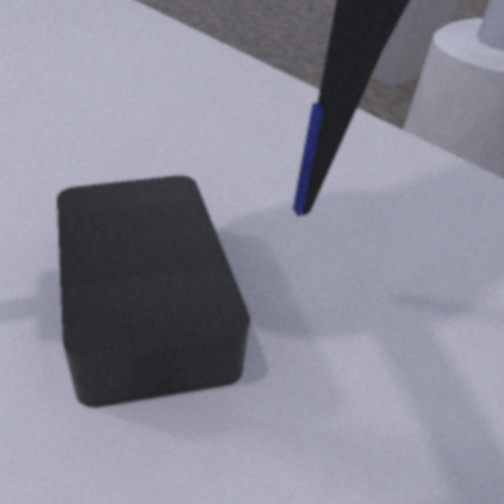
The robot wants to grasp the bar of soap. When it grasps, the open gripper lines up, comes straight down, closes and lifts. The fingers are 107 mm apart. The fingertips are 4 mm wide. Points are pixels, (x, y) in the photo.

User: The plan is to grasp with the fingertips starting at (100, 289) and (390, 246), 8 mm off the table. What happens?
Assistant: A finger hits the bar of soap on the way in.
